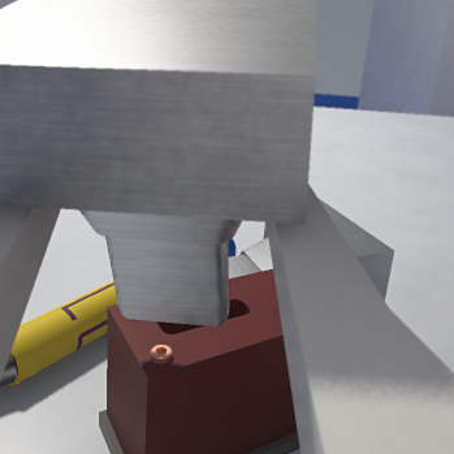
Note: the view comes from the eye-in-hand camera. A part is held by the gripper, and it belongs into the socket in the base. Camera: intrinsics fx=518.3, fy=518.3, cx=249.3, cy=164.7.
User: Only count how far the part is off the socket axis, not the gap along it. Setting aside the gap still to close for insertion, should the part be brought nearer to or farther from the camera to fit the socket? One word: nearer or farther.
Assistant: farther
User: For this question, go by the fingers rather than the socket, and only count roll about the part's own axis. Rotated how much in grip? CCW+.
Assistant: -11°
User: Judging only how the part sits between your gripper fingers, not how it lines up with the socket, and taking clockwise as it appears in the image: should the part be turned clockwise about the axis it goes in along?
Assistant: No
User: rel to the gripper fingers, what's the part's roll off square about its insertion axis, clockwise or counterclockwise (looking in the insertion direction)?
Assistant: clockwise
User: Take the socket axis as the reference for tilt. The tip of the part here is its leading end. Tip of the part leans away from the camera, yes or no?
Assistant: Yes
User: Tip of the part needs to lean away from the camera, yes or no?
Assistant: No
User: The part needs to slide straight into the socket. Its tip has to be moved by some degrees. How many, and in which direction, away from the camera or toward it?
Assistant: 13 degrees, toward the camera.
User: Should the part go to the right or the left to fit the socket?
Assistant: It should go to the right.
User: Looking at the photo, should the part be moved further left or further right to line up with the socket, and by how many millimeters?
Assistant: Further right, 8 mm
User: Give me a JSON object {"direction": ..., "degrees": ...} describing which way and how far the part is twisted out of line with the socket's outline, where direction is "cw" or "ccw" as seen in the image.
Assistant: {"direction": "cw", "degrees": 37}
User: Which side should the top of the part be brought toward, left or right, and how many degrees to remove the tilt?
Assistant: Right, 6°
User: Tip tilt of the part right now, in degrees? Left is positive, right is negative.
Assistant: -6°
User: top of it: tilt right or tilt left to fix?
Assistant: right
